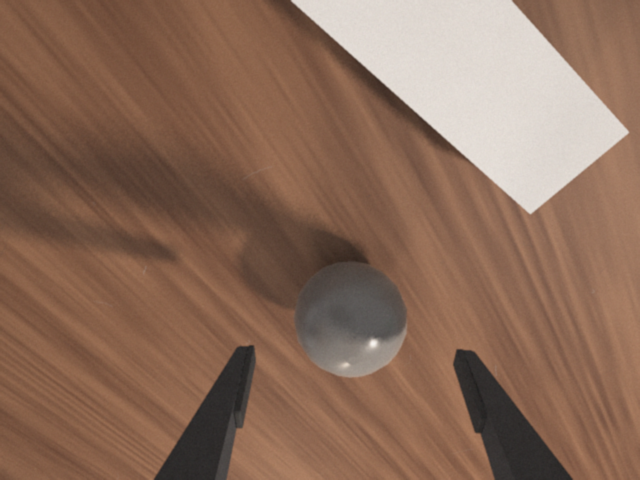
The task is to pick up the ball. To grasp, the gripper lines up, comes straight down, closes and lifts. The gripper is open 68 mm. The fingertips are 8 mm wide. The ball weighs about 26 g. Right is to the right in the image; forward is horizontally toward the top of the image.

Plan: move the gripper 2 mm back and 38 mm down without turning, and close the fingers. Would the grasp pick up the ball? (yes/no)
yes

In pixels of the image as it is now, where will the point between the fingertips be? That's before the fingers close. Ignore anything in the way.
(350, 291)

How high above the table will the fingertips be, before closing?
4 mm

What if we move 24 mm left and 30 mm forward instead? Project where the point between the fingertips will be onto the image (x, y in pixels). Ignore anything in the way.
(280, 283)

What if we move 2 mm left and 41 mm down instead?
(345, 282)
